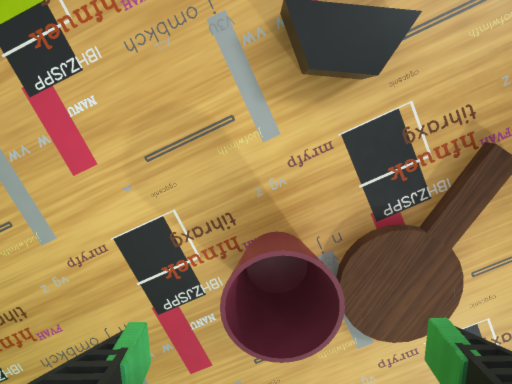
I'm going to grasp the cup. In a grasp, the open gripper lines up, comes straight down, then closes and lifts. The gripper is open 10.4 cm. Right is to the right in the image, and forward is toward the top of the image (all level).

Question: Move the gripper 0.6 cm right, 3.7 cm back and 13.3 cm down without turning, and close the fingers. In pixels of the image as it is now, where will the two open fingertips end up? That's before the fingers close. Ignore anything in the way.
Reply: [211, 273] and [348, 271]

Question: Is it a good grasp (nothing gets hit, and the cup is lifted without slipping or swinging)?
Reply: Yes

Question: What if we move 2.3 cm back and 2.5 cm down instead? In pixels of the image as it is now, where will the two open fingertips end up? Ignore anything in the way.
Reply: [168, 352] and [395, 349]
